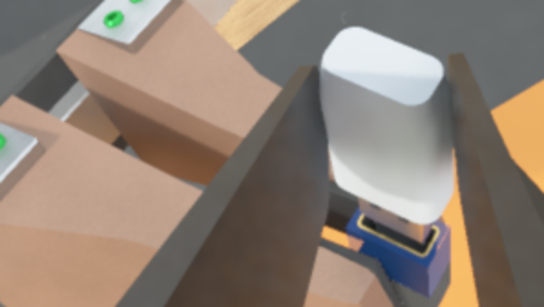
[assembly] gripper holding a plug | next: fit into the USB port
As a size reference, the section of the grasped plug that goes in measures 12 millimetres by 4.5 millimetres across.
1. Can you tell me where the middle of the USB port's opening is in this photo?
(398, 227)

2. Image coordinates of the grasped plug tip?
(397, 217)

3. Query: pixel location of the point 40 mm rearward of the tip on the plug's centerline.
(384, 81)

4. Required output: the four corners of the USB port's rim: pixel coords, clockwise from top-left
(373, 199), (438, 230), (424, 255), (358, 224)

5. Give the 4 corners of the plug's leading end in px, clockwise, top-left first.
(373, 192), (435, 221), (422, 243), (359, 213)

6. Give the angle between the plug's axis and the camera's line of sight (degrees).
27.0°

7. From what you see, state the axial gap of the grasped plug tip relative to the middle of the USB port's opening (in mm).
4 mm

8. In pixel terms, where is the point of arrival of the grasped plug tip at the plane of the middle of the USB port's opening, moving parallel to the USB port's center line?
(398, 227)

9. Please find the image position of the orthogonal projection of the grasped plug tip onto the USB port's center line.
(397, 217)

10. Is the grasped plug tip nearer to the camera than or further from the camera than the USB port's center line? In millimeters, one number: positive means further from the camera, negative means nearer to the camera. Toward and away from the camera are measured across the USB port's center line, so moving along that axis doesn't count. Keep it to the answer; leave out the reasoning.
0

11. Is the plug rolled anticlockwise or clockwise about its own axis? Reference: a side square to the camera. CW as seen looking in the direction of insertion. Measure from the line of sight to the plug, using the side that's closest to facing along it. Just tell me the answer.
Clockwise

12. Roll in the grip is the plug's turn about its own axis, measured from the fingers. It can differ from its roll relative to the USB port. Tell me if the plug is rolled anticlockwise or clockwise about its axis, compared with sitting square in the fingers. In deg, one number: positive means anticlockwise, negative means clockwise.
-31.5

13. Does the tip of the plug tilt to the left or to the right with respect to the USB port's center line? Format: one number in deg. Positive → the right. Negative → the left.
0.1
